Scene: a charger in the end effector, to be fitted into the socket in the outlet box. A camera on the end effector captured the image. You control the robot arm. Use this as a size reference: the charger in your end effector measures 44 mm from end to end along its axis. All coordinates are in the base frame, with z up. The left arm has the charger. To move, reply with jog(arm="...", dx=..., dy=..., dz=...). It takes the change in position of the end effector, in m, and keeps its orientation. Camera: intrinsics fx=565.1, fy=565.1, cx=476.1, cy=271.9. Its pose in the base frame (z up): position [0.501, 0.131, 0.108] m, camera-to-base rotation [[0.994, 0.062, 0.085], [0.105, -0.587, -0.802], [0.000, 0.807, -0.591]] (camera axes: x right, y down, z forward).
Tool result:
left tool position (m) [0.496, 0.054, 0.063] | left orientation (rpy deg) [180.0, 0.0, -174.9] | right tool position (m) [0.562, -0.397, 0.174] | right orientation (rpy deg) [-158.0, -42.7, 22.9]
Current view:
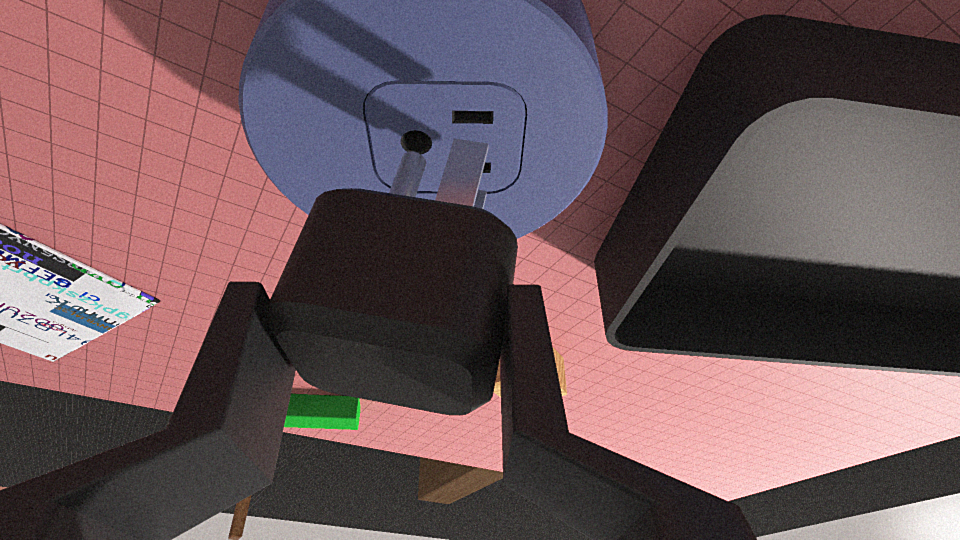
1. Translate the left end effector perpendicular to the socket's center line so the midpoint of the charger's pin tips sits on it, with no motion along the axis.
jog(arm="left", dx=0.000, dy=0.000, dz=0.000)
